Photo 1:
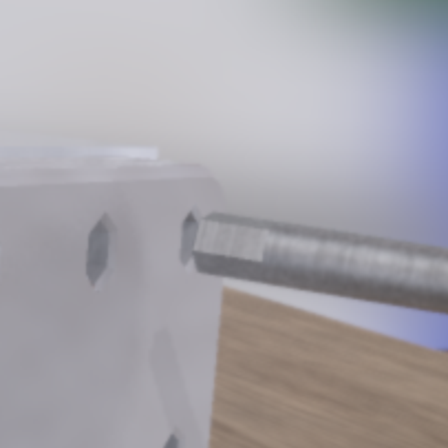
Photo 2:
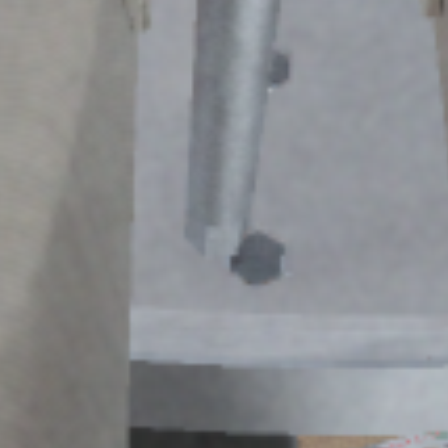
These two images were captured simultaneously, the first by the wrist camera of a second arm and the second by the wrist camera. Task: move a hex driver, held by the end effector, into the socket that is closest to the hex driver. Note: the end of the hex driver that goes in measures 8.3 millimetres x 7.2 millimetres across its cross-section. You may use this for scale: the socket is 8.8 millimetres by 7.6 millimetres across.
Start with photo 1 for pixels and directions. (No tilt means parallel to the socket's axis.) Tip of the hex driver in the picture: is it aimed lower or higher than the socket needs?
higher
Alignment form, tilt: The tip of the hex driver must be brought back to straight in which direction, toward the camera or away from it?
The tip must be brought back 1.9° toward the camera.
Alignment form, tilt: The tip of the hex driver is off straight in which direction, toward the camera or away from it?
The tip is off straight by 1.9° away from the camera.
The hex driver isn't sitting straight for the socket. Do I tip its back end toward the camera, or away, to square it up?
Away
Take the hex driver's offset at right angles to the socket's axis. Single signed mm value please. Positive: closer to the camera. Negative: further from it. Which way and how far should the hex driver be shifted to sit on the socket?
5
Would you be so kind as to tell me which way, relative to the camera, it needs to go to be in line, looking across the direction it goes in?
Toward the camera
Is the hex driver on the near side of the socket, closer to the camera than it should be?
No
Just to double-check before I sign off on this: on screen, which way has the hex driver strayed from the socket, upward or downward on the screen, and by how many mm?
Upward, 3 mm
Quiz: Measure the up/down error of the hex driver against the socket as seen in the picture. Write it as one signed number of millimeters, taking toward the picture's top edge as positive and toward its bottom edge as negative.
+3 mm
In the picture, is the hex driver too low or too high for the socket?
It's too high in the picture.
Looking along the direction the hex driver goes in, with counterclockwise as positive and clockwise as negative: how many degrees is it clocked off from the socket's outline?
-17.9°
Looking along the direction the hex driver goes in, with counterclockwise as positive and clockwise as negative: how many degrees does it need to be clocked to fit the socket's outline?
17.9°
